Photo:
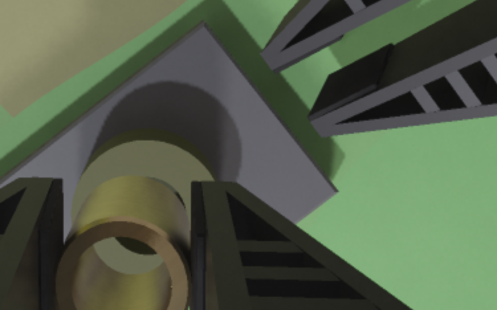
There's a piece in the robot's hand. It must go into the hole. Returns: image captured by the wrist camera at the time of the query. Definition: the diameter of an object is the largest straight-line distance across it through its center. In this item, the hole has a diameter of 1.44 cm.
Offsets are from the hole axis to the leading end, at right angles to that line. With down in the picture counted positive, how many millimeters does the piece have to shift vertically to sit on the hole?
13.9 mm
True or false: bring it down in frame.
True
